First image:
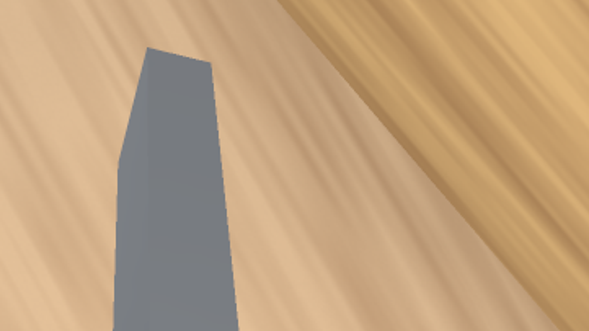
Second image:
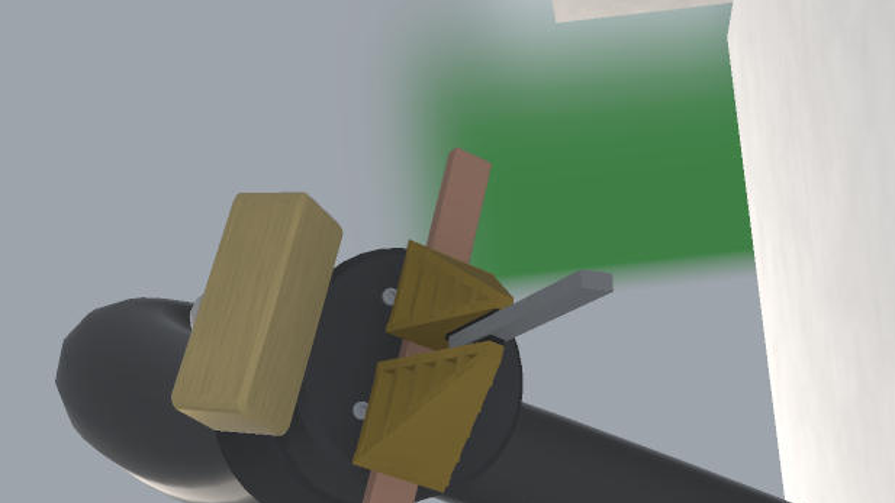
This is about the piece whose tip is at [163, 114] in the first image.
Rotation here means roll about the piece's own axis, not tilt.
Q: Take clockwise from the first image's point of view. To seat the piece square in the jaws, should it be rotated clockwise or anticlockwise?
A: Anticlockwise
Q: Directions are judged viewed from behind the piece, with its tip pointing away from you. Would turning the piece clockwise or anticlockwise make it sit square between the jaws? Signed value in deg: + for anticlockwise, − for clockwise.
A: 15.0
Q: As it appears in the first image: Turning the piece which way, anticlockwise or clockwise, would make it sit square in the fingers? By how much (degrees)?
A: Anticlockwise, 15.0 degrees
